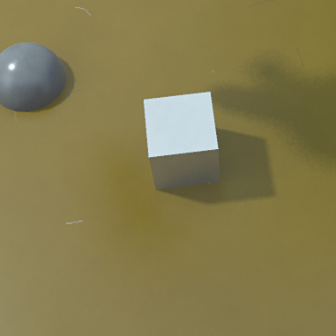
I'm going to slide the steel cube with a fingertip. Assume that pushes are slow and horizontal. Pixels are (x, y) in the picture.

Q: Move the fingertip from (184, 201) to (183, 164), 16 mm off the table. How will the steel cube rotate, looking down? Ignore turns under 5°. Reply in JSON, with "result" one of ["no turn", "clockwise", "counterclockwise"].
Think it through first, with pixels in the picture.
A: In the picture, it goes mostly up.
The center of mass is at (182, 141). Projected to the push's height, it's at (183, 145).
The push's line passes through the center of mass.
Pushing up, through the center of mass, slides it with almost no turn.
Answer: {"result": "no turn"}
